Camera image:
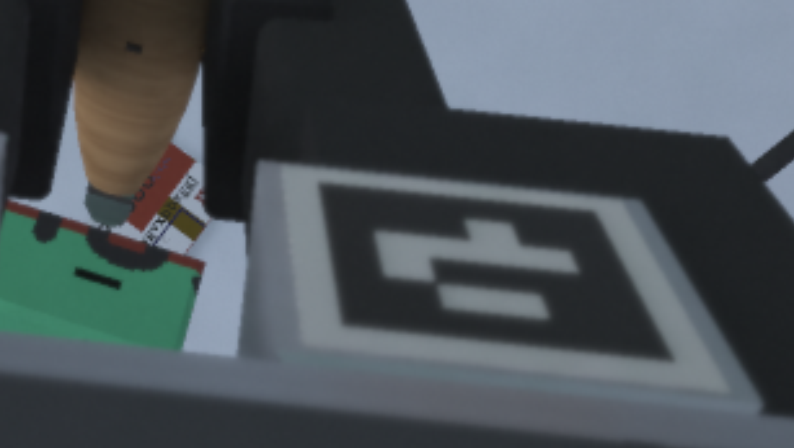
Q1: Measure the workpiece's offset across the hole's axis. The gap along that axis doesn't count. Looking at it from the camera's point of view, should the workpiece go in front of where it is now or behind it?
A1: behind
